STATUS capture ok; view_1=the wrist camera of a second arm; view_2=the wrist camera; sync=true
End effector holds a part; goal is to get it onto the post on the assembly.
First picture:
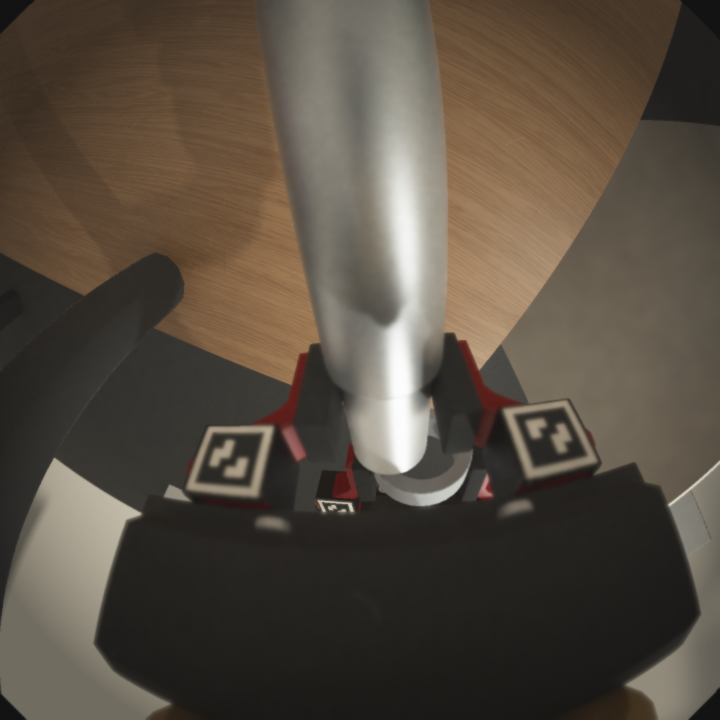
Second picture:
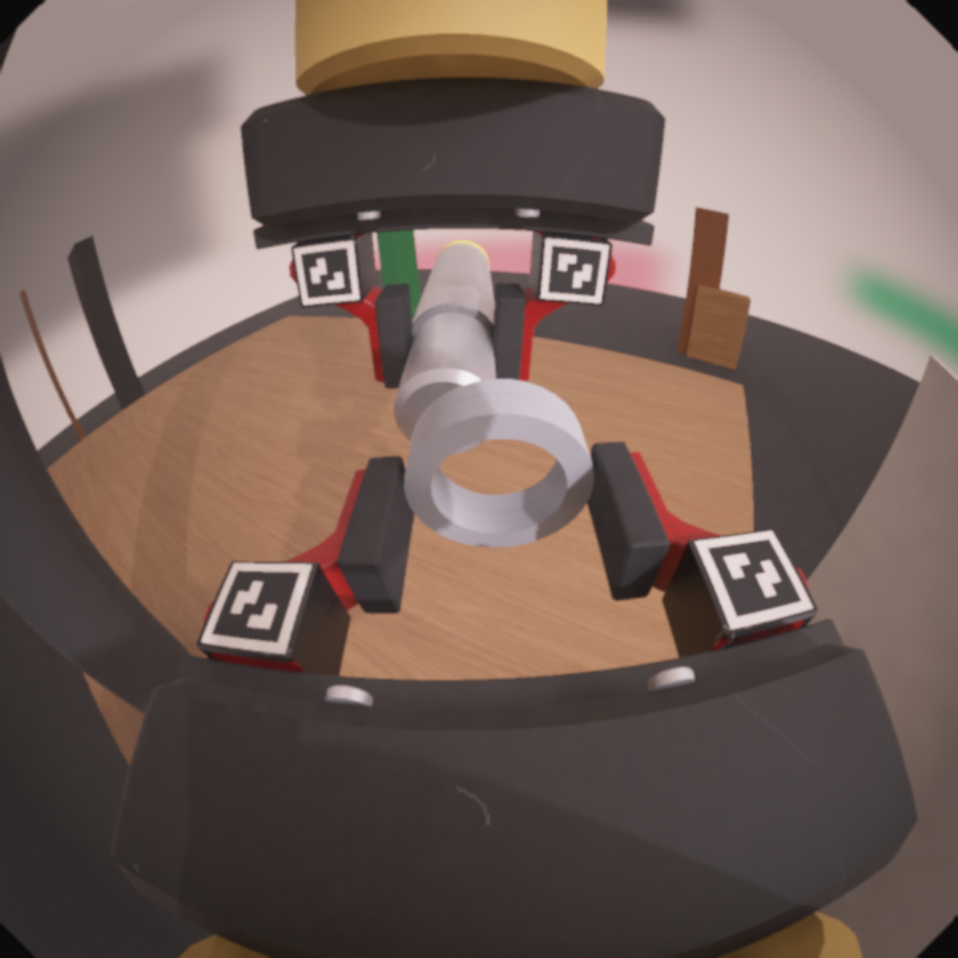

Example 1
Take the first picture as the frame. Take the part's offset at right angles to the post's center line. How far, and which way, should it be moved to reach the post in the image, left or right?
11 mm left

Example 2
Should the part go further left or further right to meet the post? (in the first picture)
left

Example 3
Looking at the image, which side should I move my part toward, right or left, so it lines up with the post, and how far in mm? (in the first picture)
Left, 11 mm

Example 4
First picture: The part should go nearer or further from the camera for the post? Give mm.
Nearer, 4 mm.

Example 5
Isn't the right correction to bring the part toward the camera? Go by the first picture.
Yes
